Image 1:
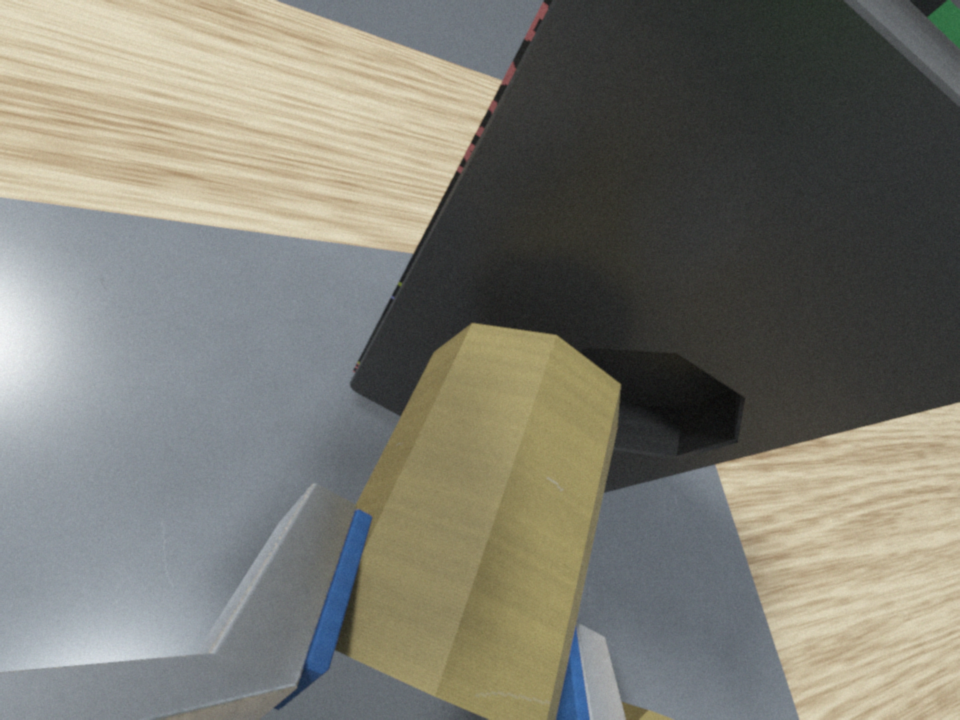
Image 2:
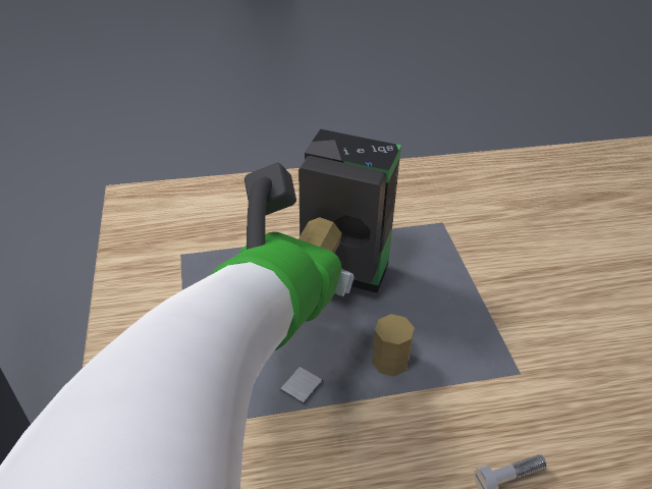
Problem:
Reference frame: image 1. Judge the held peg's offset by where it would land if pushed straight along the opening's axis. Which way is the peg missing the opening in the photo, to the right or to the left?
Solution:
It's missing it to the left.
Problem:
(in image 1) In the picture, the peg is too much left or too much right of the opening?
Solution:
Too much left
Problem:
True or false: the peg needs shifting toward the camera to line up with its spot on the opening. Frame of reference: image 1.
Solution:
False
